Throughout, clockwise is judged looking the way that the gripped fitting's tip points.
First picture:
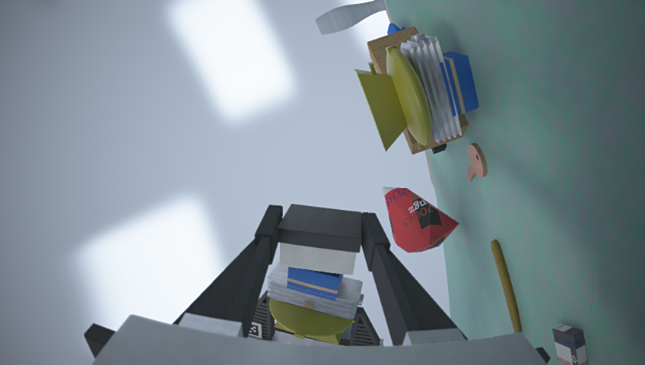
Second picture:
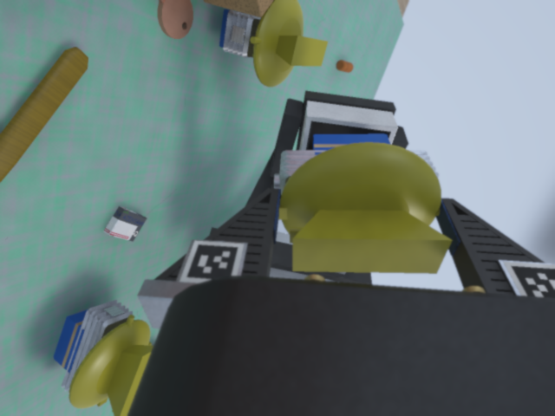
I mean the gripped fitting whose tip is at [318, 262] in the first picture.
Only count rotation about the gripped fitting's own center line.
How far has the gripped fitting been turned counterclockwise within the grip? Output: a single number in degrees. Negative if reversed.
1.8
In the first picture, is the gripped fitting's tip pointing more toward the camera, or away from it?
Toward
